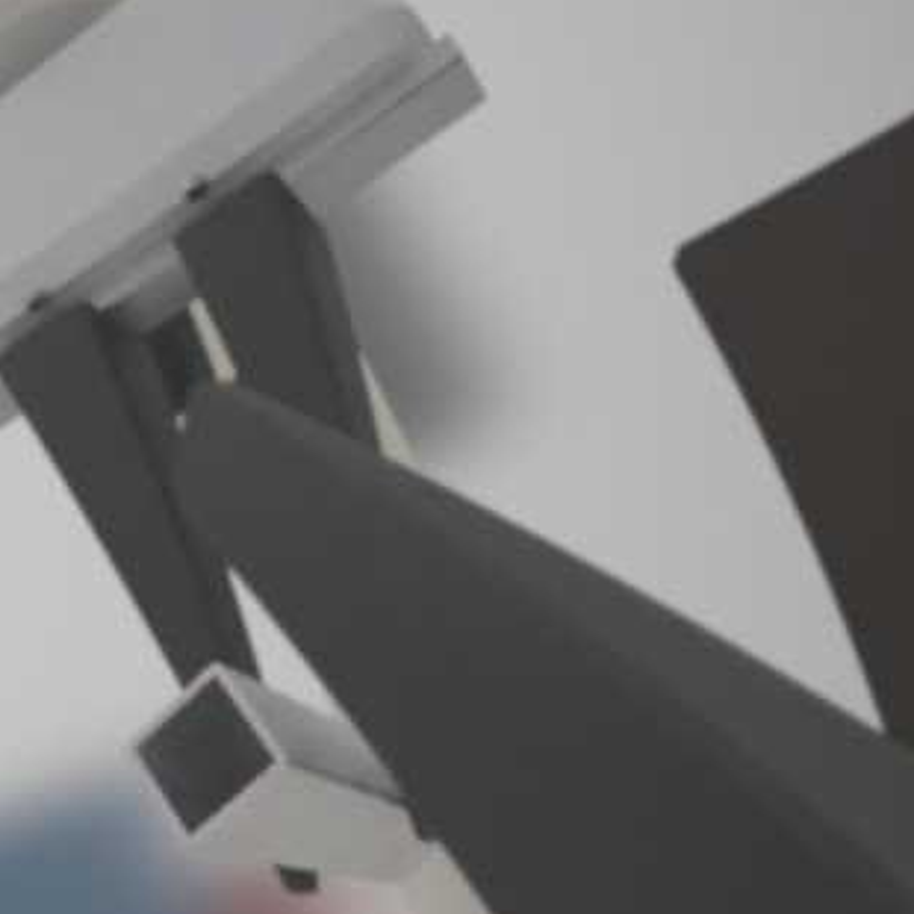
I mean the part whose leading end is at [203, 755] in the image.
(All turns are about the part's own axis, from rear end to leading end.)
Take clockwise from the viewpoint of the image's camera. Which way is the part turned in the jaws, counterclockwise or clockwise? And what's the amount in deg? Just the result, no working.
Counterclockwise, 18 deg
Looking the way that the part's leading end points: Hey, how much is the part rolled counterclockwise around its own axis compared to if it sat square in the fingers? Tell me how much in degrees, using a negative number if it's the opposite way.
-18
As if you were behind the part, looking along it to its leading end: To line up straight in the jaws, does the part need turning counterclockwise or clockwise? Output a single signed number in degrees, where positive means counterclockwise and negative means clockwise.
+18
